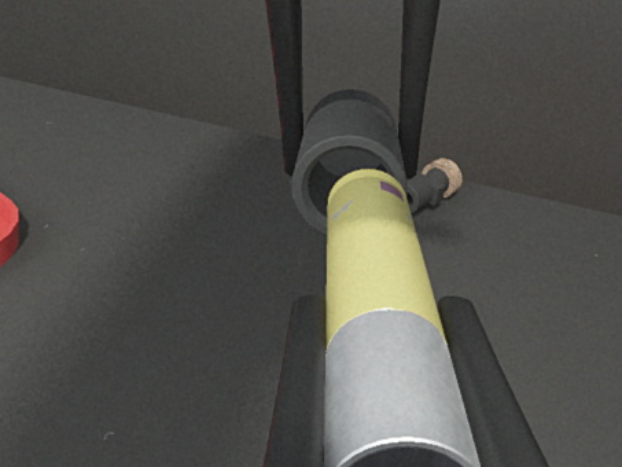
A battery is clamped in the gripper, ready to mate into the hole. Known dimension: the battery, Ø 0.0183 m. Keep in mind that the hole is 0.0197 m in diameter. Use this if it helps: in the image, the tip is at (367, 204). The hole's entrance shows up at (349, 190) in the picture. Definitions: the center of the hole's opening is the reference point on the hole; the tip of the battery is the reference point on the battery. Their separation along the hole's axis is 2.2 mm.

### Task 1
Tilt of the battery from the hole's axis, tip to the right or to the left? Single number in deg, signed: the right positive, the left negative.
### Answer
-2.6
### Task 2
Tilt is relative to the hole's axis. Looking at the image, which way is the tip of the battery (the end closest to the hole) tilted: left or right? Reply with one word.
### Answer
left
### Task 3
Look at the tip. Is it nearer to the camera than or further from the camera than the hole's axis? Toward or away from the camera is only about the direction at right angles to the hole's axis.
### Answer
Further
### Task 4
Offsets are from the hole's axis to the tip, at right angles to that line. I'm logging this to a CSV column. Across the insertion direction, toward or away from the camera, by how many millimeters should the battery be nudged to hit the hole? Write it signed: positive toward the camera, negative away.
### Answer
2.5
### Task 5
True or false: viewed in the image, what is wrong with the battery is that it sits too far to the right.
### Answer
True
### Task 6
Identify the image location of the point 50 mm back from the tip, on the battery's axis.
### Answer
(390, 389)
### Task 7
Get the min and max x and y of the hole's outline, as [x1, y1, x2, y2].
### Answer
[307, 151, 390, 227]
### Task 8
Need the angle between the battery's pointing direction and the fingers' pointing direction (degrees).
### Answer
0.0 degrees
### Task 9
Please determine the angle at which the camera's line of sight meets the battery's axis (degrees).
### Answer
29.9 degrees
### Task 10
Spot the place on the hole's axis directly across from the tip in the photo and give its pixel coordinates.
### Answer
(348, 194)
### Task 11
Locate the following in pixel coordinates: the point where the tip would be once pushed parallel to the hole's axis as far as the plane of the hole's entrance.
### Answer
(367, 199)
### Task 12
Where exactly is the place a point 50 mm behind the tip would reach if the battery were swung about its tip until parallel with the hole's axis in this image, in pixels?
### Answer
(374, 389)
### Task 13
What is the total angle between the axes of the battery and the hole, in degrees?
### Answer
2.6 degrees
